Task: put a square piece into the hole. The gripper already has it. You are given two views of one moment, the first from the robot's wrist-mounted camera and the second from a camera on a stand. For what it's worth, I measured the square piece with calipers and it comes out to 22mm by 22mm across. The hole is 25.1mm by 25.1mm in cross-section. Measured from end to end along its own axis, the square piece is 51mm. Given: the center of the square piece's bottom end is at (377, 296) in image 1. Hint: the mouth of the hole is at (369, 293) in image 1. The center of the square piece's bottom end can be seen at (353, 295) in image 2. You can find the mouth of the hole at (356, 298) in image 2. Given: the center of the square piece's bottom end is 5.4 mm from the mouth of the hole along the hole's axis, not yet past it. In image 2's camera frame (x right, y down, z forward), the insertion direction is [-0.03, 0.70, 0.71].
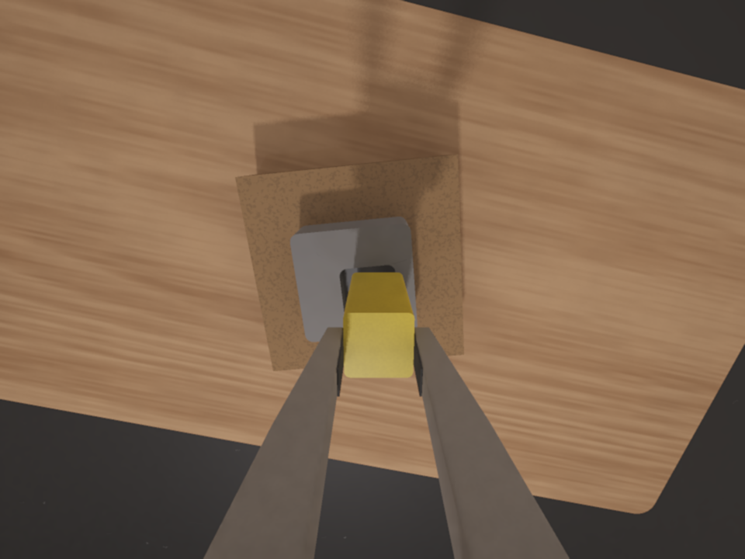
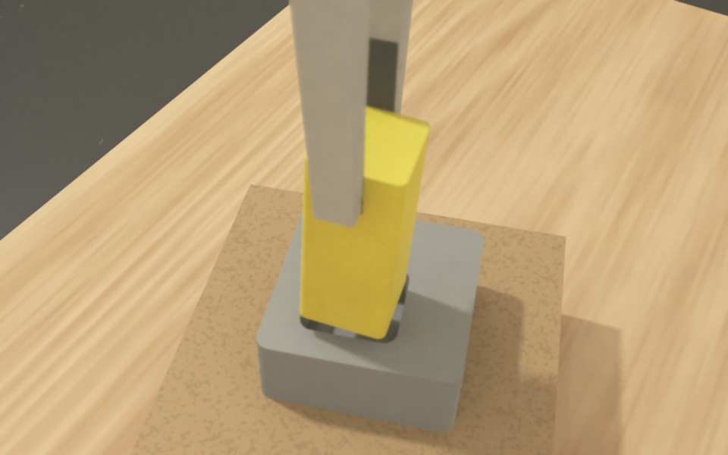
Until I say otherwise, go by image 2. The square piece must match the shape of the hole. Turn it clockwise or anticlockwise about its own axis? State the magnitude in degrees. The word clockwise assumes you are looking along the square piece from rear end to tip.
anticlockwise, 6°
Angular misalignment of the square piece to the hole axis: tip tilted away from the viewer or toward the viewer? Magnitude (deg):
0°
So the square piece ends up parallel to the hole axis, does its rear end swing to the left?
yes
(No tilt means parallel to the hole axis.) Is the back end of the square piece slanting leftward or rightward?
It slants rightward.
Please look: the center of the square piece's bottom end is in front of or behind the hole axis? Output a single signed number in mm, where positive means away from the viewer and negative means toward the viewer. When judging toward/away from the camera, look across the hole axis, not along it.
-3.4
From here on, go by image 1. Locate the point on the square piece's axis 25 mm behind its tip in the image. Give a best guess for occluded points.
(377, 316)
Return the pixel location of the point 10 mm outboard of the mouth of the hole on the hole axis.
(369, 301)
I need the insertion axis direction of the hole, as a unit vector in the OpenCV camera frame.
[0.00, -0.30, 0.95]
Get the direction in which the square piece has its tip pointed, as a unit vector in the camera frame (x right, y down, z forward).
[0.00, -0.26, 0.97]
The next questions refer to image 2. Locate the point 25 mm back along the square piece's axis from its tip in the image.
(360, 226)
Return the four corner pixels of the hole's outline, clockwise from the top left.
(320, 255), (411, 271), (395, 345), (296, 327)
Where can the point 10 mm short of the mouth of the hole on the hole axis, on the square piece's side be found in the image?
(357, 272)
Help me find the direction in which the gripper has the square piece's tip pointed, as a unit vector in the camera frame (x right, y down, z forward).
[-0.07, 0.69, 0.72]
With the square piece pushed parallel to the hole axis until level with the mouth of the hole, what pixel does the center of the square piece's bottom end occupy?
(353, 308)
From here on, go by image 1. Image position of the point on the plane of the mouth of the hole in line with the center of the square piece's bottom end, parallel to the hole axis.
(377, 292)
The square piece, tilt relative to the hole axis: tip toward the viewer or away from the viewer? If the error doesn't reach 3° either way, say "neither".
neither
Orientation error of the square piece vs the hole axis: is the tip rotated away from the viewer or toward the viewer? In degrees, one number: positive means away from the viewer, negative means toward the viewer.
2
